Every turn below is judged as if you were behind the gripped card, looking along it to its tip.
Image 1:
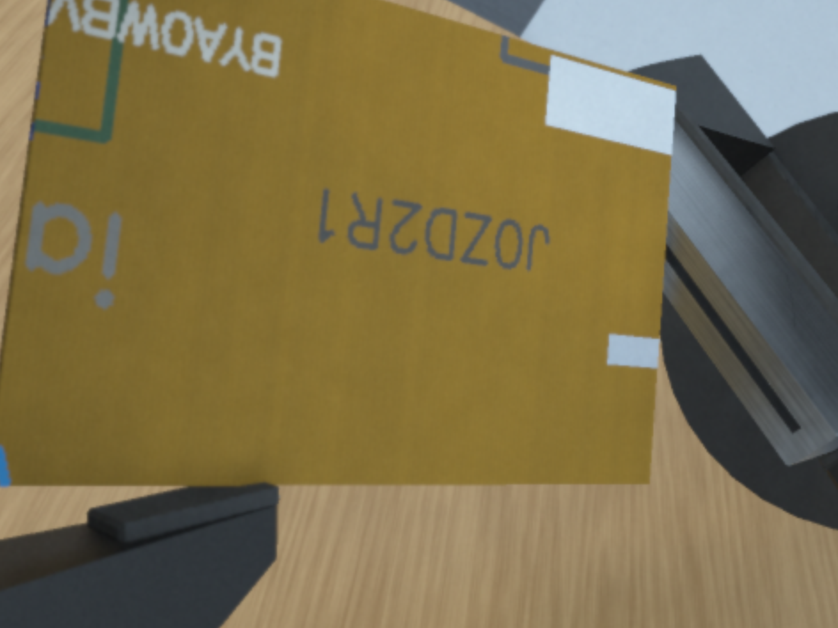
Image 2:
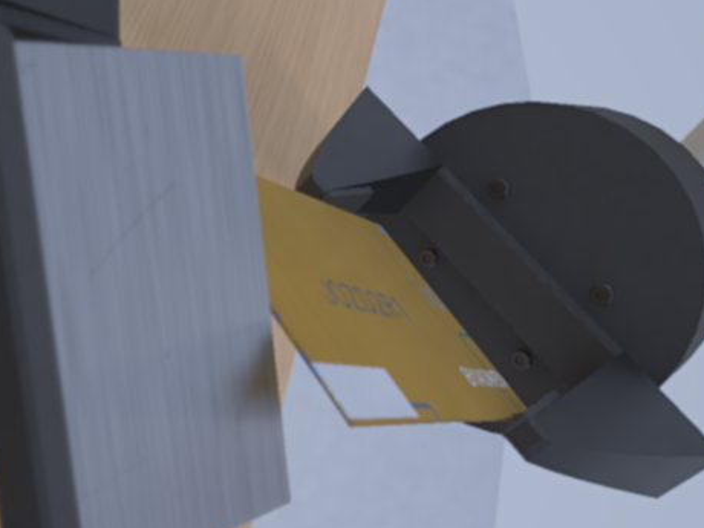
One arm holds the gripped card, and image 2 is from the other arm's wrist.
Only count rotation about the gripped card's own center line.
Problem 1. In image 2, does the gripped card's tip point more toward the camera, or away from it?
toward
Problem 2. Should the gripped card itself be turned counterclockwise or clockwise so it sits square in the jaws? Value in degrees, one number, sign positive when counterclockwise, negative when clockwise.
-2
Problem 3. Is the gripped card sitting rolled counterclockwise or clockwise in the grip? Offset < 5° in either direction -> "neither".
neither
